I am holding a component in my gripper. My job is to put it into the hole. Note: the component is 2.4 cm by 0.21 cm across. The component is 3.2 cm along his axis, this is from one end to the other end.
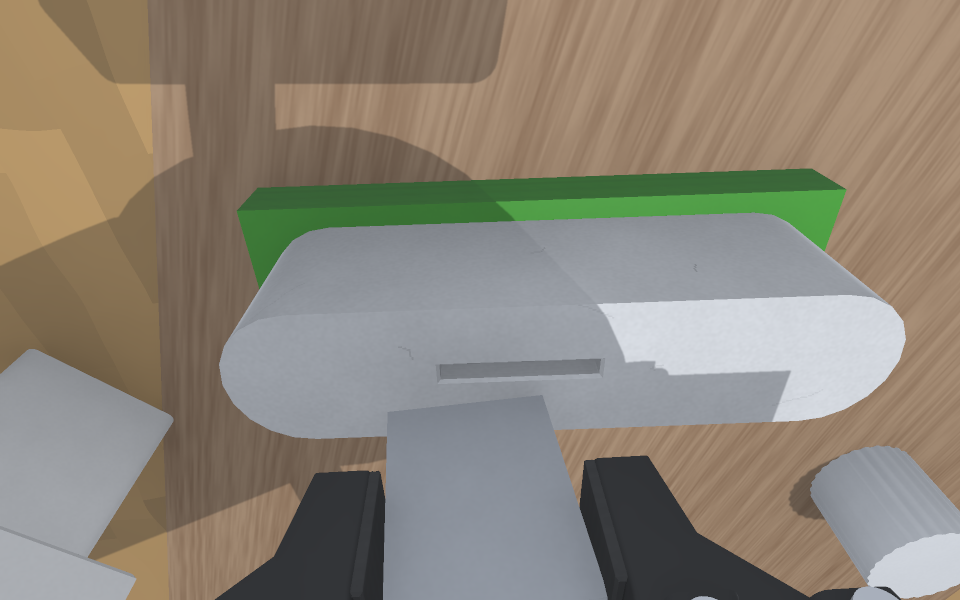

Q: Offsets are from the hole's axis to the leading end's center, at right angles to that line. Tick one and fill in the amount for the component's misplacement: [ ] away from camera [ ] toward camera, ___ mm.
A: Away from camera, 4.7 mm
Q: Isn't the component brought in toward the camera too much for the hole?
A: No
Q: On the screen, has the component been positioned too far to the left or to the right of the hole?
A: It has been positioned too far to the left.
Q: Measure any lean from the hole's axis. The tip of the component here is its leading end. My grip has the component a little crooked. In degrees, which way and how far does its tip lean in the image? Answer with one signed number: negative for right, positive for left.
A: 6°
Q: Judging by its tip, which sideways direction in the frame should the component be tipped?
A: Right
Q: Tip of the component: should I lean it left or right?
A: Right.
